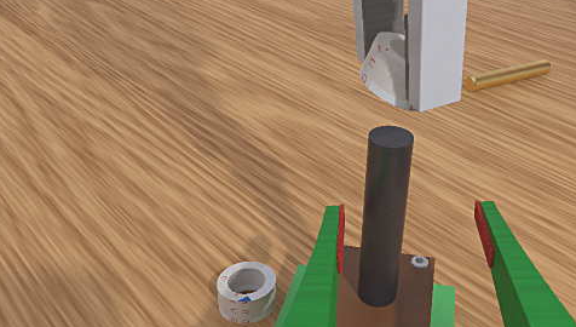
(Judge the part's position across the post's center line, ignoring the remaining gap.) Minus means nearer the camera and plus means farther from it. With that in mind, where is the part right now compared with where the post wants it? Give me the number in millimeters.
-1.1 mm

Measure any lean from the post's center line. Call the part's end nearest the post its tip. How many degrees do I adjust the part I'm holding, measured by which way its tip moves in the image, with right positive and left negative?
21°

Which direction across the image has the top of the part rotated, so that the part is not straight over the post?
Right
